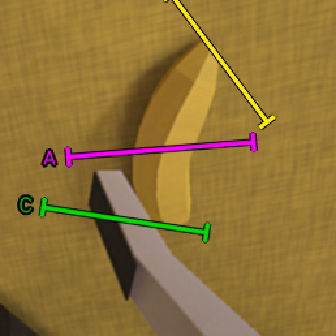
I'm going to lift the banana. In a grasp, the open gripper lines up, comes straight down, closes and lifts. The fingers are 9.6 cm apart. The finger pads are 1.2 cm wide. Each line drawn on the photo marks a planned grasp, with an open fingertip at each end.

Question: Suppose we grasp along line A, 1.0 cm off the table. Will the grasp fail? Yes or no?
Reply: No
